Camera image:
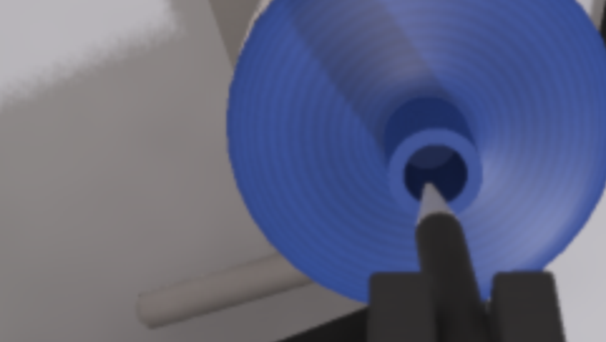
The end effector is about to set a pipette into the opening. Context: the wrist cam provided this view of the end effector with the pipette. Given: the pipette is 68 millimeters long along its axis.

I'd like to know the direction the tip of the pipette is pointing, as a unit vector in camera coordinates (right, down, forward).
[-0.01, -0.17, 0.99]
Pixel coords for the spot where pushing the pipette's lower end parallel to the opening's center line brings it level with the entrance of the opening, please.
[425, 170]
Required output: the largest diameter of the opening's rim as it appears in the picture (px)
65 px
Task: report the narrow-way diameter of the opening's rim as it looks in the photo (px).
61 px
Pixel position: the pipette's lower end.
[429, 187]
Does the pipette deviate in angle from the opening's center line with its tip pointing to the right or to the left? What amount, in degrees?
0°
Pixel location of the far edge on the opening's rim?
[442, 205]
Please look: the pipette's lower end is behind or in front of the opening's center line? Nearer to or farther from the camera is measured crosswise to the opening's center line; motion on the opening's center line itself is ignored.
in front
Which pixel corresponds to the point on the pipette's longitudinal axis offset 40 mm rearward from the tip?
[455, 311]
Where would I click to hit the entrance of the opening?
[435, 175]
